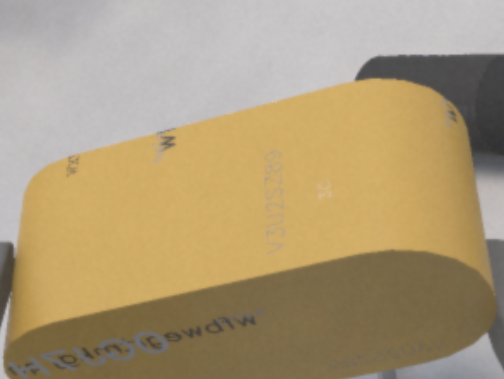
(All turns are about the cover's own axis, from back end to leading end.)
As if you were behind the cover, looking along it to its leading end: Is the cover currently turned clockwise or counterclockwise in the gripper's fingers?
counterclockwise
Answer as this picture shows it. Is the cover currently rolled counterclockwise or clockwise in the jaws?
counterclockwise
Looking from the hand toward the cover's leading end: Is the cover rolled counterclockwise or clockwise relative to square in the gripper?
counterclockwise
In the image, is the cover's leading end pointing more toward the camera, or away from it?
away
